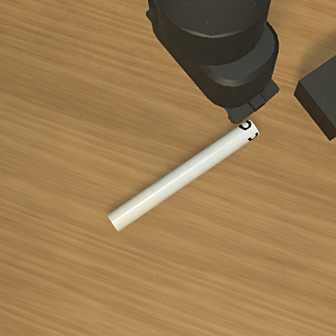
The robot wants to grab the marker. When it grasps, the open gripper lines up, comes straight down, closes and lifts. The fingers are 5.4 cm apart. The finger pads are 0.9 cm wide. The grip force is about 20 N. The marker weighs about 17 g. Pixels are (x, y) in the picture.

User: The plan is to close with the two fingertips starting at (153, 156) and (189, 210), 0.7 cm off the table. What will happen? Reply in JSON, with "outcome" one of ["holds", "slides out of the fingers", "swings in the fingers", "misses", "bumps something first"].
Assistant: {"outcome": "holds"}
